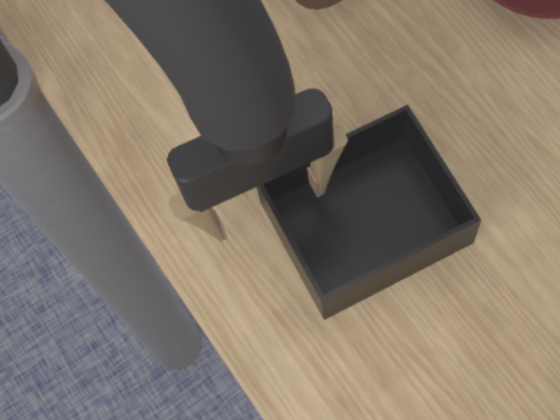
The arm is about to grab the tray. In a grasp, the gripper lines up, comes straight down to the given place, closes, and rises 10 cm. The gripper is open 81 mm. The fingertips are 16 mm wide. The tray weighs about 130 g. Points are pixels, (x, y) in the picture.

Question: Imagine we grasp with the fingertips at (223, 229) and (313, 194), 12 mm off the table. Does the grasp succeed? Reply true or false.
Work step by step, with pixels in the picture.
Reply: Way in: clear.
The fingers overlap it by 39 mm from their tips.
Width at the pads: 5 mm
Once gripped, the pads press on it head-on.
Weight: about 130 g
Center of mass: (366, 214), 82 mm horizontally from the middle of where it's gripped
The pads can hold that.
Answer: true
